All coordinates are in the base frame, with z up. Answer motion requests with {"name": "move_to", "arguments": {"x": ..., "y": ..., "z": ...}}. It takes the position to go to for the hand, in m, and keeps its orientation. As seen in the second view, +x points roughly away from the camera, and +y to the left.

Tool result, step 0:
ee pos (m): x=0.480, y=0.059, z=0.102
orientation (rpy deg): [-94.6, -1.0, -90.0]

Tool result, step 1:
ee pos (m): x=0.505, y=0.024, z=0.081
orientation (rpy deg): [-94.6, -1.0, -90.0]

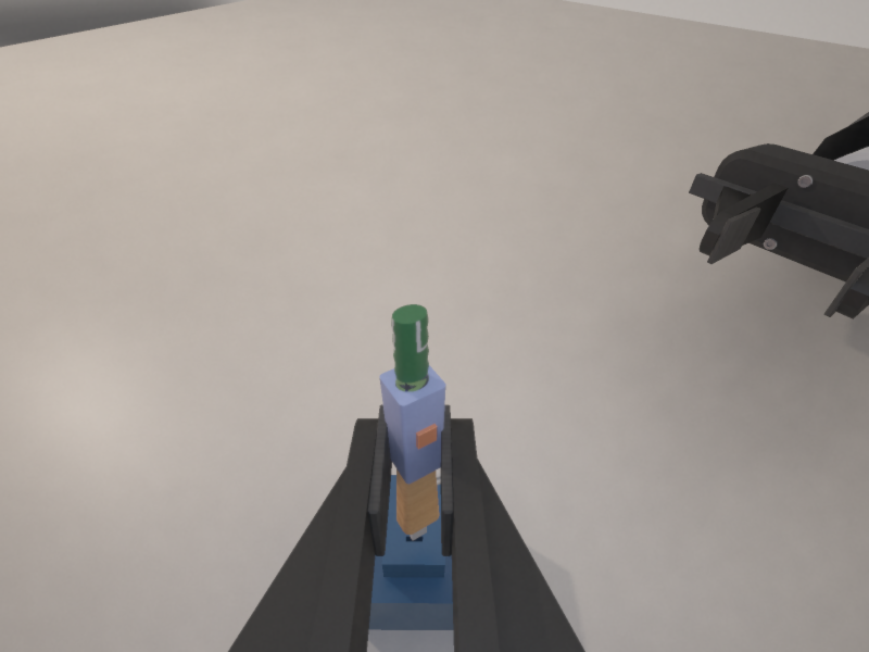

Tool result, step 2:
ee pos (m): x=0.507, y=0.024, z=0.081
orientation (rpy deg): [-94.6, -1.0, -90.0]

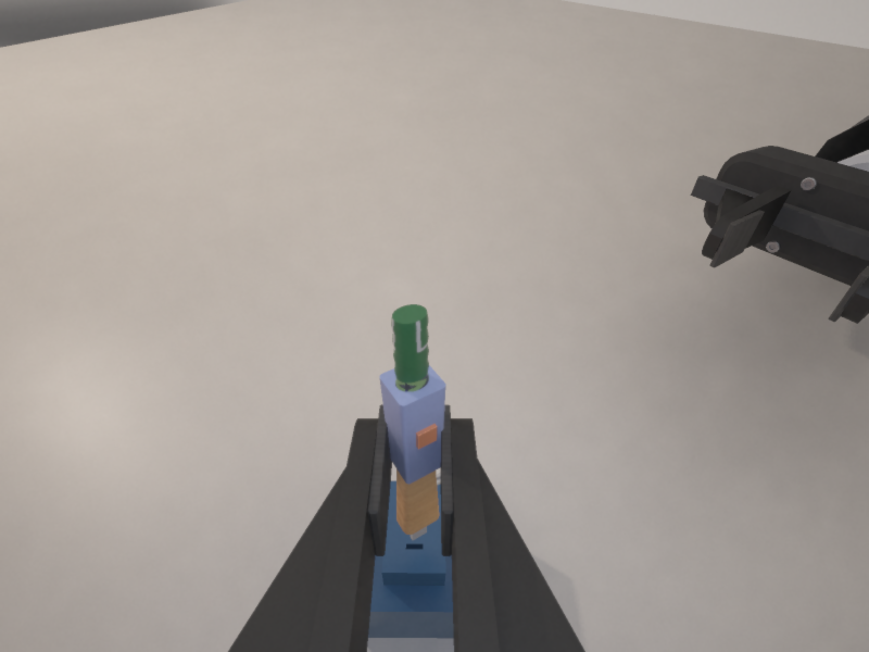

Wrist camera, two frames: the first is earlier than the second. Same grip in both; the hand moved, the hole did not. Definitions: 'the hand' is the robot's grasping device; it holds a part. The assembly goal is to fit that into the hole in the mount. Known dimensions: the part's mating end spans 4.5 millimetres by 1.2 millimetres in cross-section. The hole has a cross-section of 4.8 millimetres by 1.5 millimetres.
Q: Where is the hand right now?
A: x=0.507, y=0.024, z=0.081

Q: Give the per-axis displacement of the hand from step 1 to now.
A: x=0.002, y=0.000, z=0.000

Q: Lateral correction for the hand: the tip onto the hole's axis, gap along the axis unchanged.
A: {"name": "move_to", "arguments": {"x": 0.507, "y": 0.025, "z": 0.081}}
